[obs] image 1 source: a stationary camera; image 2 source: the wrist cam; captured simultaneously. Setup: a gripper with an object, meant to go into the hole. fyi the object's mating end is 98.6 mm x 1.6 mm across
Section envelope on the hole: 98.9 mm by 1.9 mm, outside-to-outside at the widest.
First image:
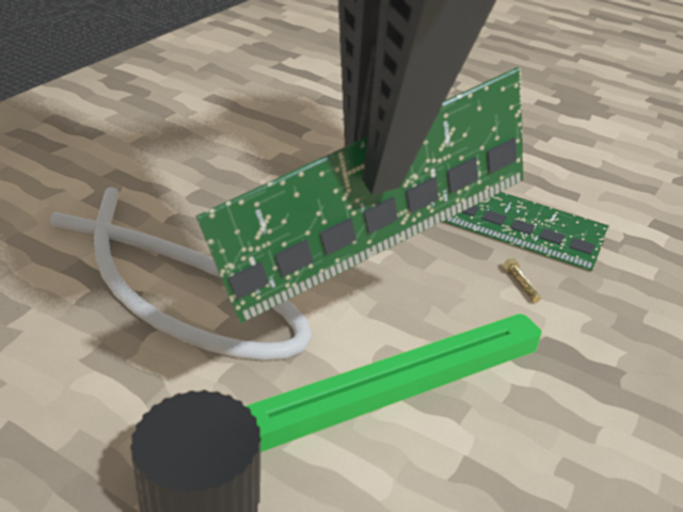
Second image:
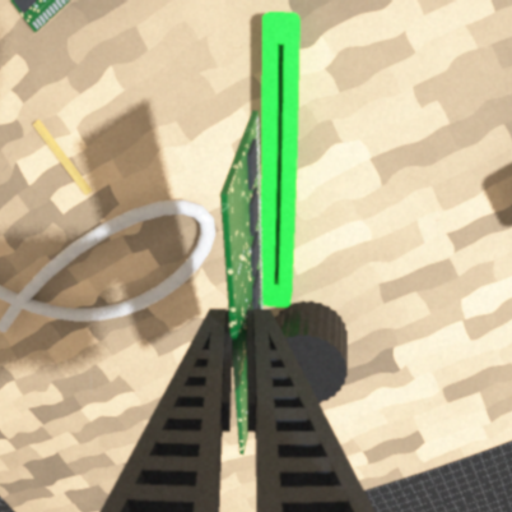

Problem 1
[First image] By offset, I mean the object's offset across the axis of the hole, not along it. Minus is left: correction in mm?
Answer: 9.2 mm
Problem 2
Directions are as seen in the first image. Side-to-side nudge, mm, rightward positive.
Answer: 9.2 mm
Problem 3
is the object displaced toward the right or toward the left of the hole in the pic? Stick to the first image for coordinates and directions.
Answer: toward the left
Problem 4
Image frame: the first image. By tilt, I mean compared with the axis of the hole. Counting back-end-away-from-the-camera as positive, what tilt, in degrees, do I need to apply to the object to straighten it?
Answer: 8 degrees
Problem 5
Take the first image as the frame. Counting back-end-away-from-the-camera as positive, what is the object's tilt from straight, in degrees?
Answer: -8 degrees
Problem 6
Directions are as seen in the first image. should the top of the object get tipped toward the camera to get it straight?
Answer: no
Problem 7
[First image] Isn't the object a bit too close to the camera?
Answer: Yes
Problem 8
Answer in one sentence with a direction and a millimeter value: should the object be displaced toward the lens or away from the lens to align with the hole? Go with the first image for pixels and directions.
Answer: It should be displaced 6.9 mm away from the lens.
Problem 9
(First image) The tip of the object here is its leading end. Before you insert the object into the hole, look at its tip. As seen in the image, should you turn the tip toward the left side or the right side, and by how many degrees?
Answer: The left side, 14 degrees
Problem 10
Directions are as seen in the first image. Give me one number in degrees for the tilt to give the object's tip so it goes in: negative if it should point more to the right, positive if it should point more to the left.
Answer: +14°
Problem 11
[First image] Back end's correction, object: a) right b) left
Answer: a
